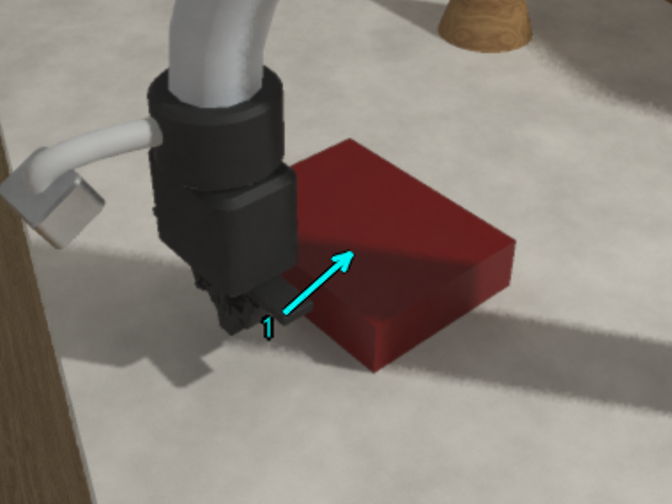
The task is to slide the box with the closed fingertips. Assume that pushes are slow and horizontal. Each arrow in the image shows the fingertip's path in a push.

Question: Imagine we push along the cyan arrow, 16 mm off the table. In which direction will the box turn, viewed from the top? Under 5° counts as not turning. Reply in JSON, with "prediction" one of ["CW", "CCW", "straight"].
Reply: {"prediction": "straight"}
